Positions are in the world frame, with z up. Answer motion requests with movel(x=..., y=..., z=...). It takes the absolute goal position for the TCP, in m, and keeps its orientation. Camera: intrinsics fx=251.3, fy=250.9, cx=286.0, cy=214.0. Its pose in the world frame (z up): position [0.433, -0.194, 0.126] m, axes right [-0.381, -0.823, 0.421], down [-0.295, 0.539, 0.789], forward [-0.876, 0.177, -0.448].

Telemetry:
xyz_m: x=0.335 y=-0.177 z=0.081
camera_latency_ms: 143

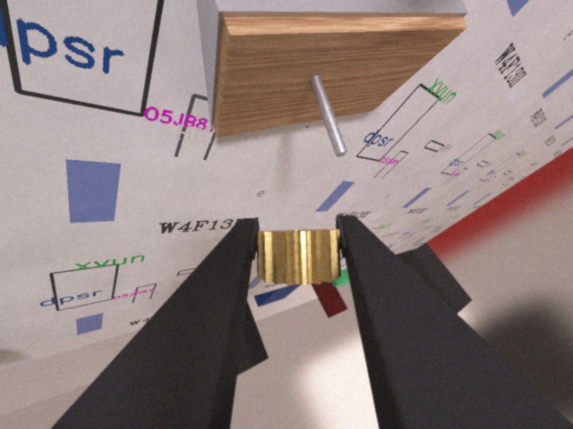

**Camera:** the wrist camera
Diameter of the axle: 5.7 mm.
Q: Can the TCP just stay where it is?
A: movel(x=0.335, y=-0.177, z=0.081)
